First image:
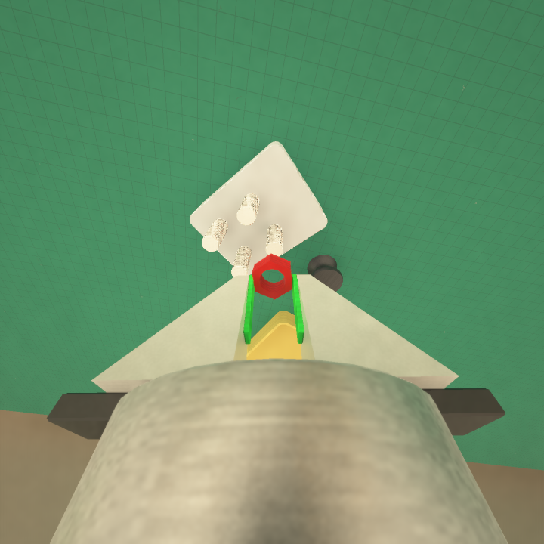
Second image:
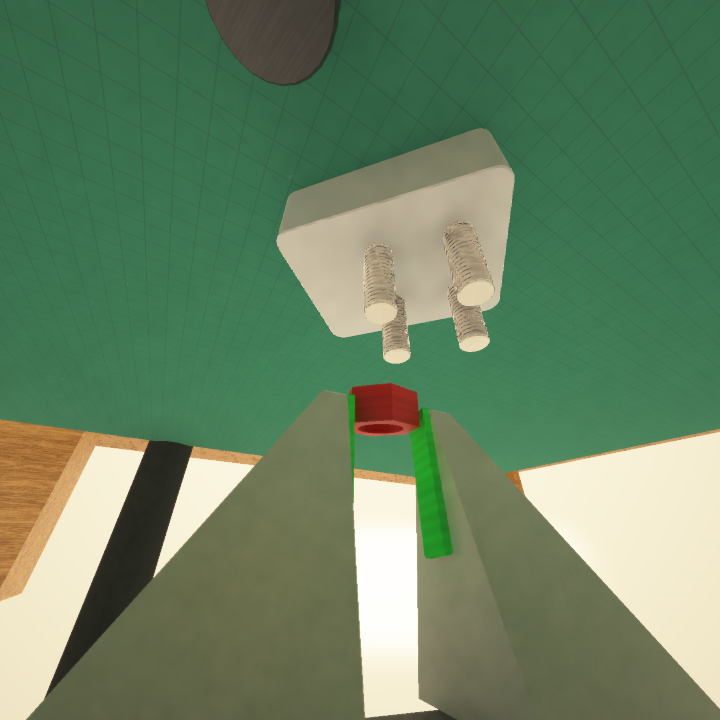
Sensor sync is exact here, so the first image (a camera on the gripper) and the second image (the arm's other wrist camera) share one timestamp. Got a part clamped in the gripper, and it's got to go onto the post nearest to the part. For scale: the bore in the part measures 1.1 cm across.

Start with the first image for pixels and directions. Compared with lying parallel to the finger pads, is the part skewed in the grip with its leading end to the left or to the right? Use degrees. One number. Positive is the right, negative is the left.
+4

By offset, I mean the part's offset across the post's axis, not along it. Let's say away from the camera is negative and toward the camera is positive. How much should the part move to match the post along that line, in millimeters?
-2.4 mm

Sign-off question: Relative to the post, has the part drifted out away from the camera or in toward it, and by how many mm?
In toward the camera, 2.4 mm

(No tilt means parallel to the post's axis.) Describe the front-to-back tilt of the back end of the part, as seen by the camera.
Leaning toward the camera

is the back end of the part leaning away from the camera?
no
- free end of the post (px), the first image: (274, 250)
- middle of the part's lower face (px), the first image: (273, 271)
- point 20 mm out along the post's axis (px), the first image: (273, 270)
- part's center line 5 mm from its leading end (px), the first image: (272, 277)
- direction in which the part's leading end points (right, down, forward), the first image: [0.07, -0.45, 0.89]
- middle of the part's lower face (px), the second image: (380, 395)
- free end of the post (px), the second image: (380, 313)
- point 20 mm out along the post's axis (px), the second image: (383, 373)
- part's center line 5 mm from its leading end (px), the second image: (380, 414)
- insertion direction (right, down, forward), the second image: [0.01, -0.84, 0.54]
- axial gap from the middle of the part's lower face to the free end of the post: 2.50 cm
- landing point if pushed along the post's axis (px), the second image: (377, 319)
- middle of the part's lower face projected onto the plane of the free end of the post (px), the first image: (274, 246)

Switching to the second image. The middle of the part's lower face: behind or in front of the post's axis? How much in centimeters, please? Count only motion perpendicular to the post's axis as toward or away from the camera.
behind, 0.22 cm

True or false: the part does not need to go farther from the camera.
True
